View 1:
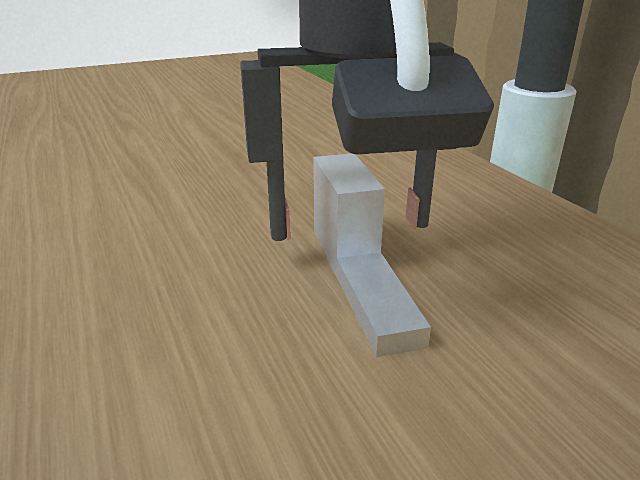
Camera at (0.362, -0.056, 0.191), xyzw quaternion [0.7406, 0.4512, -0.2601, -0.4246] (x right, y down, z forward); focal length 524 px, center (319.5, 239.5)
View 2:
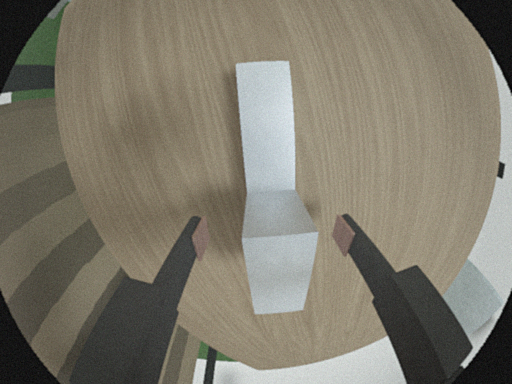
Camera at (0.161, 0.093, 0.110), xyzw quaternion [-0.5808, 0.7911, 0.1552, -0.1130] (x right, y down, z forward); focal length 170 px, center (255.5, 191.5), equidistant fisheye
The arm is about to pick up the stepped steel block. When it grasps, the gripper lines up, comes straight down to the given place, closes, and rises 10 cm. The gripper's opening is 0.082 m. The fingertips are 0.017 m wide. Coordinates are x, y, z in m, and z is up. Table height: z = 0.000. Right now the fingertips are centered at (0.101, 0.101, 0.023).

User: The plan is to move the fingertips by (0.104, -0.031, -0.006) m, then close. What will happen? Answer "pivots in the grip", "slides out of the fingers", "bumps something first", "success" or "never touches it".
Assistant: never touches it
